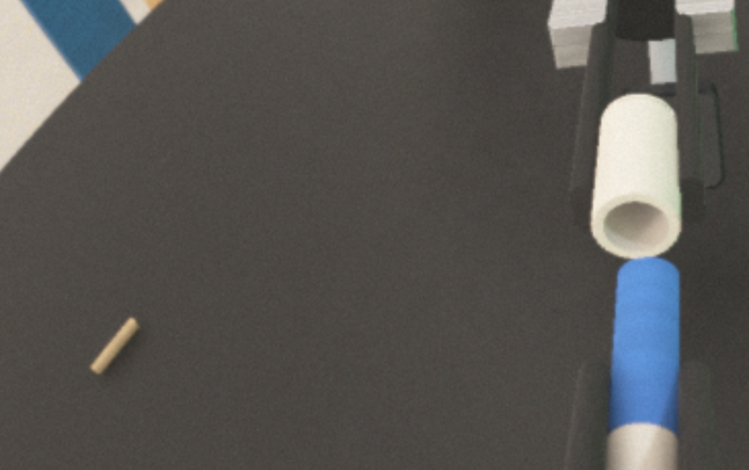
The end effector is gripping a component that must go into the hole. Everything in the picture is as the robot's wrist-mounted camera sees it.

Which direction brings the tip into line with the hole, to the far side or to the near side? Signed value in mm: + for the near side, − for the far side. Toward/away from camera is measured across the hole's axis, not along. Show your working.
Tip at (648, 275), hole at (635, 227)
Gap along the axis ≈ 17.1 mm
Pushed straight in, it lands at (649, 211)
Its miss has a component of 16.1 px to the near side
Scale that way ≈ 4.1 px/mm
Offset = 16.1 / 4.1 = 3.9 mm
So: -3.9
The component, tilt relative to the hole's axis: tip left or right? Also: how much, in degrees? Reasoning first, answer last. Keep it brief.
Tip at (648, 275)
30 mm back along its center line: (643, 427)
If it were straight, that would be at (646, 417)
The difference has a component of 3.2 px left
At about 6.77 px/mm, that's 3.2 / 6.77 = 0.5 mm
Its rear end leans asin(0.5 / 30) = 1° that way, so its tip points right
So: 1° right
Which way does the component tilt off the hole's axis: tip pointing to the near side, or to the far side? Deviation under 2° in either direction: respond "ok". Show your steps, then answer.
If it were straight, the component would be seen about 44° from end-on
It's seen about 49° from end-on
Its rear end leans 49 - 44 = 5° to the far side, so its tip points to the near side
So: near side
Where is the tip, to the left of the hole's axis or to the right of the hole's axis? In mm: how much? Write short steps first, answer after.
Tip at (648, 275), hole at (635, 227)
Gap along the axis ≈ 17.1 mm
Pushed straight in, it lands at (649, 211)
Its miss has a component of 13.5 px right
Scale that way ≈ 5.37 px/mm
Offset = 13.5 / 5.37 = 2.5 mm
So: 2.5 mm right
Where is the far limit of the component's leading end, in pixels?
(648, 294)
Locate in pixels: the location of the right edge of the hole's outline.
(669, 228)
